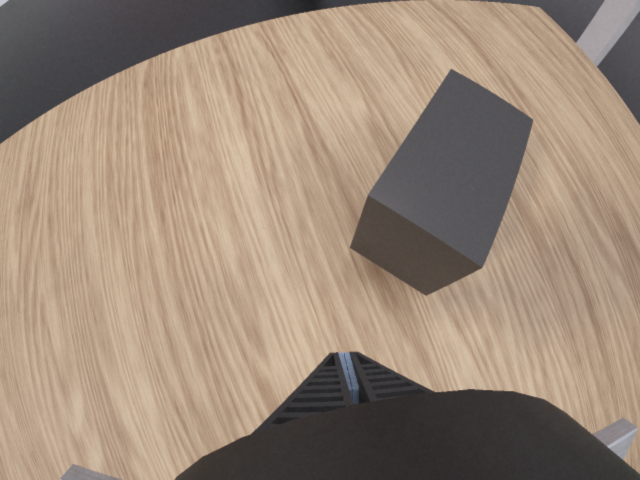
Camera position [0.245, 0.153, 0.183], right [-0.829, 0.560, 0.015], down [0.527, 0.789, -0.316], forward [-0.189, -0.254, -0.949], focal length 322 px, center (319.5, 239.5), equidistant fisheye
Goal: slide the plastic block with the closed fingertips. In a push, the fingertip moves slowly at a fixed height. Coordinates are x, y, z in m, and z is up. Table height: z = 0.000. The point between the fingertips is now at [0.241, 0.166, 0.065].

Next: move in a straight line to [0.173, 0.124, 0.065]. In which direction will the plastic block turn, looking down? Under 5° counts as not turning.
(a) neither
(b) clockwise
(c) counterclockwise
b

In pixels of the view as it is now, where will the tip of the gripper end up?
[416, 185]

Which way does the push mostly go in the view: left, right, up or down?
up
